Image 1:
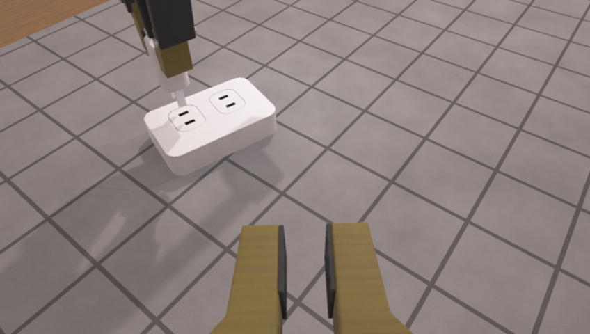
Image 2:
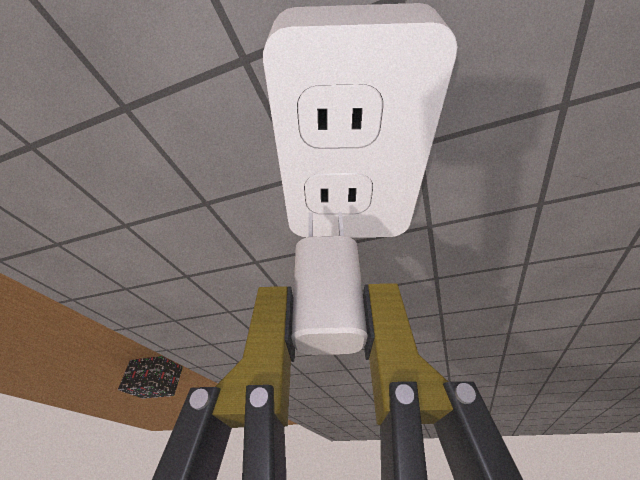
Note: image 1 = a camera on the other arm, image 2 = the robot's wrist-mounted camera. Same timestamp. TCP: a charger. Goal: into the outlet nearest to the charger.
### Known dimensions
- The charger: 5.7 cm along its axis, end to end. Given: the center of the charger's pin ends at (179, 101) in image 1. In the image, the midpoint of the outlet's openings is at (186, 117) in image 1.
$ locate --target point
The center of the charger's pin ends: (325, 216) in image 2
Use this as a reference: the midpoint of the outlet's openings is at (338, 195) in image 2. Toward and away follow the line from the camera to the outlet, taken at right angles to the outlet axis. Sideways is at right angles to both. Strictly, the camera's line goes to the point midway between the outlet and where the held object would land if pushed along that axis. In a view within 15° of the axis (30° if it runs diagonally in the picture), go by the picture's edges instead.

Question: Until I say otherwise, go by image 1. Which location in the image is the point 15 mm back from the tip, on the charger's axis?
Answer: (175, 86)
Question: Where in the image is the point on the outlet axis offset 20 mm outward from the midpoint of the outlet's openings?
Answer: (181, 98)
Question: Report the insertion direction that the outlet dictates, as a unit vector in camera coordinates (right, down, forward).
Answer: [0.01, 0.67, 0.75]
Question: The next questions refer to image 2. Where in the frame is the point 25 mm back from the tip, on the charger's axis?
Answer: (326, 263)
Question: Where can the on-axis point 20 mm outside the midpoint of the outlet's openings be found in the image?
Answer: (339, 227)
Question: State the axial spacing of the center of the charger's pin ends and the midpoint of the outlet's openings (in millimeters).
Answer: 13.0 mm
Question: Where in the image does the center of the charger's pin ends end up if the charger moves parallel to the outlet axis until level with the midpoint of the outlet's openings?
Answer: (325, 196)
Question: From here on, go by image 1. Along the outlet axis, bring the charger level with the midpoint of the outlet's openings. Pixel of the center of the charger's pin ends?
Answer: (183, 114)
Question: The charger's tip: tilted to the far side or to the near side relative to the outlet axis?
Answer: Far side
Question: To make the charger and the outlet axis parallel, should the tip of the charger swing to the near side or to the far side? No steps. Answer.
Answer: Near side
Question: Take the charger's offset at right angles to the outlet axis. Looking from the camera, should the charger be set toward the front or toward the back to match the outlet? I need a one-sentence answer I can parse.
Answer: It should be set toward the front.
